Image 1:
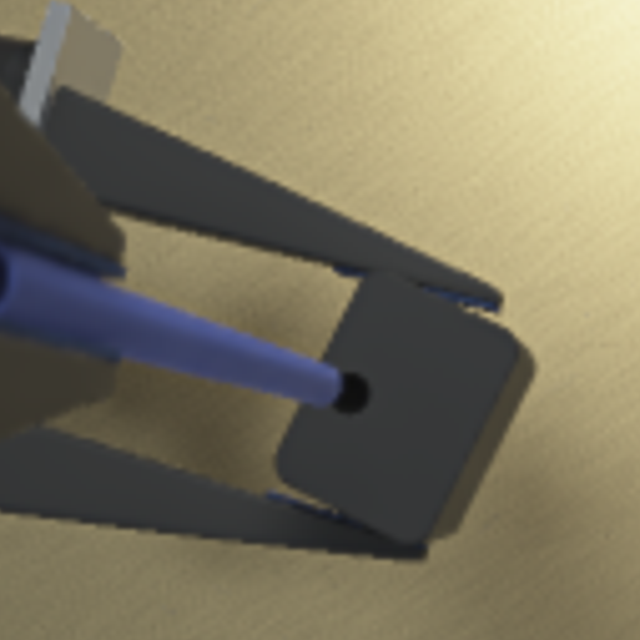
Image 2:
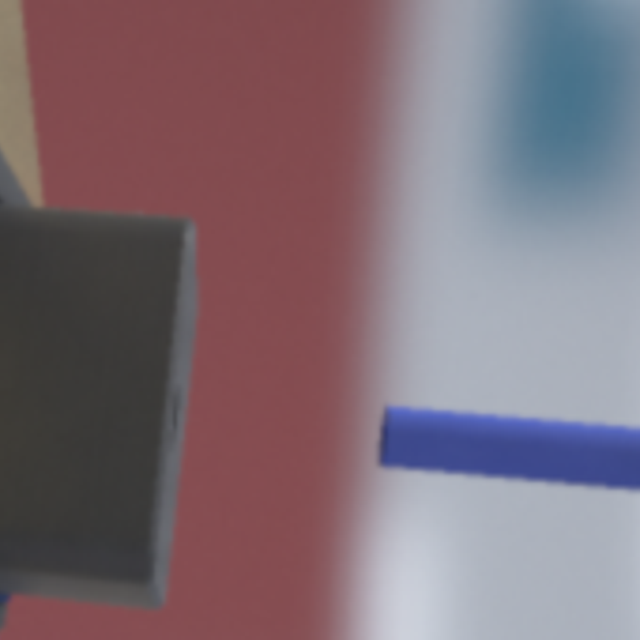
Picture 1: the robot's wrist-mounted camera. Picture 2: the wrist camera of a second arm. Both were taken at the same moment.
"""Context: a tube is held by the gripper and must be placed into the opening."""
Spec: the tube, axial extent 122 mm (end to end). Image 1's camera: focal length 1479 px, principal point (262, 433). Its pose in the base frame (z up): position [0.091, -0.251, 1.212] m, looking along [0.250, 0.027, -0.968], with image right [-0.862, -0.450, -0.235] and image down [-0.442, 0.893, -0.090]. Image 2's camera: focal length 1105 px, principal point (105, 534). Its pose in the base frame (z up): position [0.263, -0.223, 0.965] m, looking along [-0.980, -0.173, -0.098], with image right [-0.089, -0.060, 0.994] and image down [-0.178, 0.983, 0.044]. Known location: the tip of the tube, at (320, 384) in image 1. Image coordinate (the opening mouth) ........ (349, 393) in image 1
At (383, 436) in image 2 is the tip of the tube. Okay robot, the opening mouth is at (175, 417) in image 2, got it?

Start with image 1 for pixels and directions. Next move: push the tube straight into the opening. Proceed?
Yes. It's lined up and straight, so push it straight in.
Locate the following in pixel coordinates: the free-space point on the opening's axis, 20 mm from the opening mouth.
(323, 385)
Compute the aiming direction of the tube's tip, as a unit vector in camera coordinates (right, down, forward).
[0.26, 0.04, 0.96]
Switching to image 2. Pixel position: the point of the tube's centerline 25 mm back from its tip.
(624, 458)
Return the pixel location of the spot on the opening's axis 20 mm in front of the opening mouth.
(359, 434)
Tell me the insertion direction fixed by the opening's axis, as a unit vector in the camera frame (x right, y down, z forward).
[-0.99, -0.10, 0.11]
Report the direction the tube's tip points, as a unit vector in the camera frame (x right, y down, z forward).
[-0.99, -0.10, 0.11]
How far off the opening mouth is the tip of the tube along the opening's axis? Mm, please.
22.6 mm
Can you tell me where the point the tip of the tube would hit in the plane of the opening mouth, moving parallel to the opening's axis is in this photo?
(175, 417)
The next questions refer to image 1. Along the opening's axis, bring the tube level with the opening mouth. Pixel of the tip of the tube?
(349, 393)
